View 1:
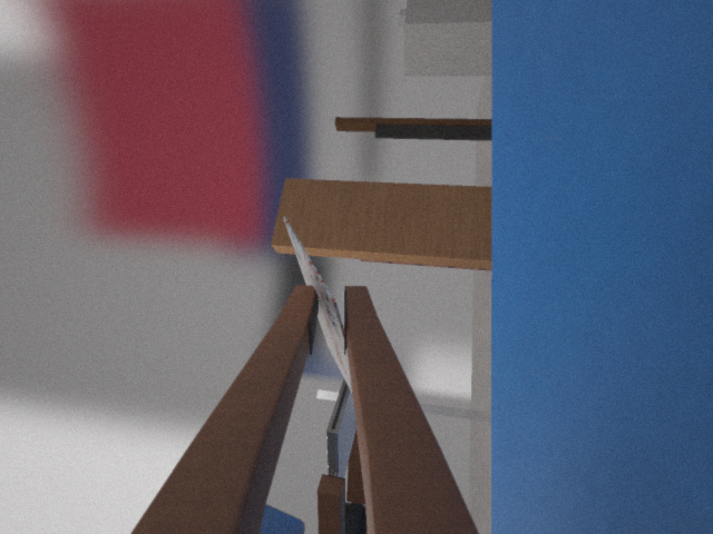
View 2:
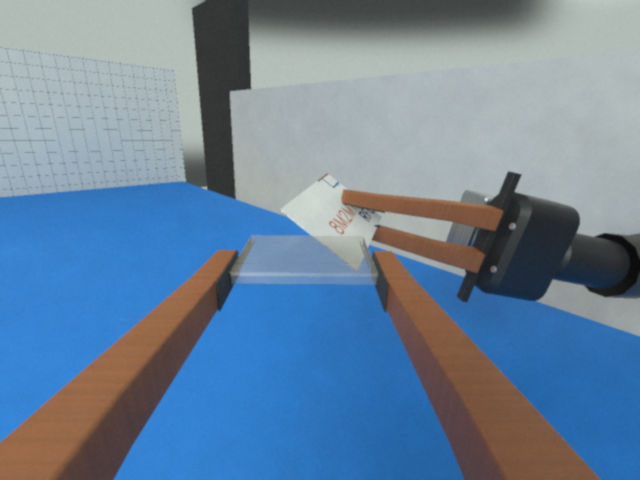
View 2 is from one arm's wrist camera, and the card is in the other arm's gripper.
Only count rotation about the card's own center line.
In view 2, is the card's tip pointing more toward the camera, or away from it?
Toward

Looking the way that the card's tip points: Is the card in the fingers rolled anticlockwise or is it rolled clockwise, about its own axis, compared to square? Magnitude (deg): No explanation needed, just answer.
24° anticlockwise
